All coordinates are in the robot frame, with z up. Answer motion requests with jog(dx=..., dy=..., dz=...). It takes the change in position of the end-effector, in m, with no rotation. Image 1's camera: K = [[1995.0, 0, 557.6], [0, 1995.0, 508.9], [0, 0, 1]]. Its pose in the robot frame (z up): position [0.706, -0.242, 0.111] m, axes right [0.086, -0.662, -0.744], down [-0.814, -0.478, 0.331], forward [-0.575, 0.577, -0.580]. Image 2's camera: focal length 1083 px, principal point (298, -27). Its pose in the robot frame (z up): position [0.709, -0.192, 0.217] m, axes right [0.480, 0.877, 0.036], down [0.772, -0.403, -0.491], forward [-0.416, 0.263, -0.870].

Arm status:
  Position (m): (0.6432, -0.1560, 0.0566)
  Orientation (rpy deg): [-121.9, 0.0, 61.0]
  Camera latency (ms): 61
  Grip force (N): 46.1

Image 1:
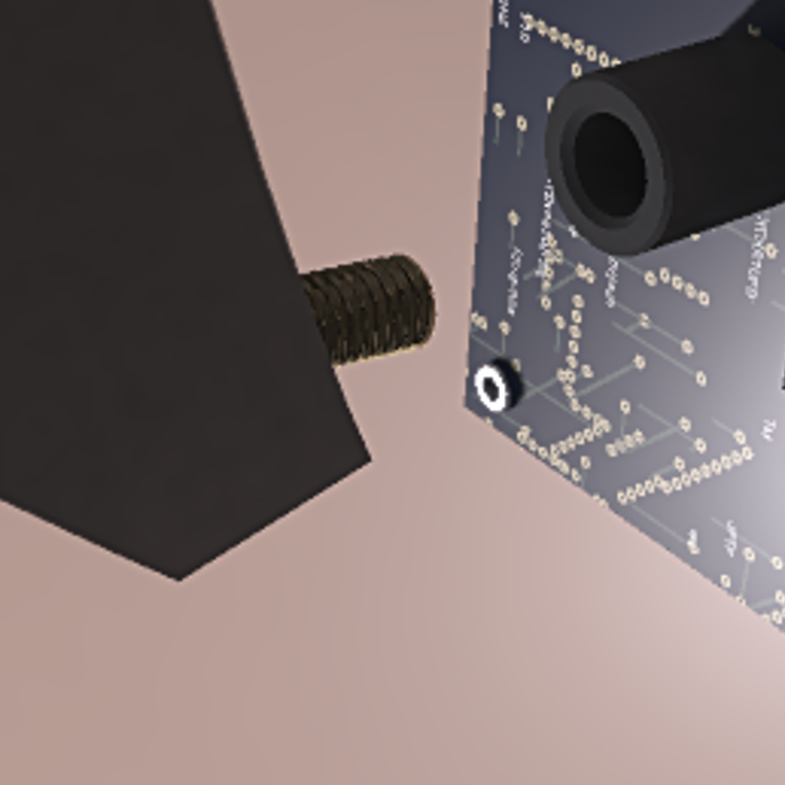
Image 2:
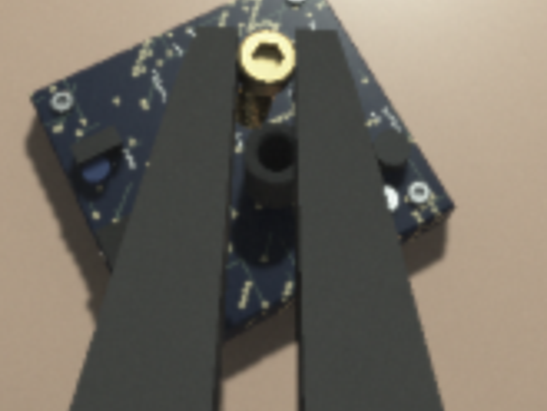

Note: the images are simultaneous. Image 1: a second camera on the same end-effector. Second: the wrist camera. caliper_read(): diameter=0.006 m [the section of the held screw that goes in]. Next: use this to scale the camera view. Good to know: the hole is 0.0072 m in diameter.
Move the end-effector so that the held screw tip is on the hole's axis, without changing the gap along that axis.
jog(dx=0.0022, dy=0.0042, dz=0.0000)

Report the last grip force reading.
46.1 N

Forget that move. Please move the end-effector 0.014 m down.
jog(dx=0.0000, dy=0.0000, dz=-0.0140)
